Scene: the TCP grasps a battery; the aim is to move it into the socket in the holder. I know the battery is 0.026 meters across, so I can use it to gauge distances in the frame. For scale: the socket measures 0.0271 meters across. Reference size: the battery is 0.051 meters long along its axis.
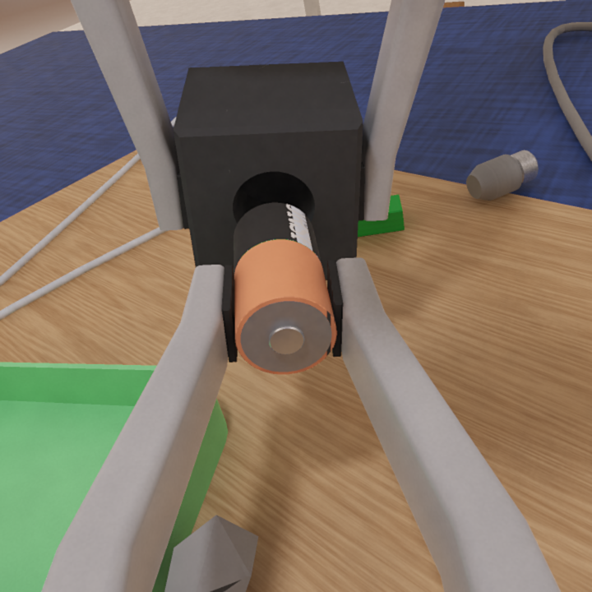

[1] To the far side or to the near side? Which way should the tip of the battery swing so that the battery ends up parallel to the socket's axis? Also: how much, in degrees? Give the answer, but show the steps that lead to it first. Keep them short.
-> If it were straight, the battery would be seen about 34° from end-on
It's seen about 31° from end-on
Its back end leans 34 - 31 = 3° to the near side, so its tip points to the far side
Answer: Near side, 3°

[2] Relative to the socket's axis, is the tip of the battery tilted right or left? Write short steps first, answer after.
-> Tip at [274, 238]
50 mm back along its center line: [286, 338]
If it were straight, that would be at [278, 347]
The difference has a component of 8.5 px right
At about 3.9 px/mm, that's 8.5 / 3.9 = 2.2 mm
Its back end leans asin(2.2 / 50) = 3° that way, so its tip points left
Answer: Left

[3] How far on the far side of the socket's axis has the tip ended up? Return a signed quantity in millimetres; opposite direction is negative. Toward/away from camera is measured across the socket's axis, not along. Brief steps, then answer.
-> Tip at [274, 238], socket at [273, 208]
Gap along the axis ≈ 10.2 mm
Pushed straight in, it lands at [273, 221]
Its miss has a component of 12.9 px to the far side
Scale that way ≈ 2.59 px/mm
Offset = 12.9 / 2.59 = 5.0 mm
Answer: 5.0

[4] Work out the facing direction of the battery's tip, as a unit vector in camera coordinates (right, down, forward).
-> [-0.09, -0.58, 0.81]

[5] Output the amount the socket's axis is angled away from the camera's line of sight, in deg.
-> 31°

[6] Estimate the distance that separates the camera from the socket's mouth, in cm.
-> 20.2 cm

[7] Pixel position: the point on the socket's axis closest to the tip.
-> [274, 225]
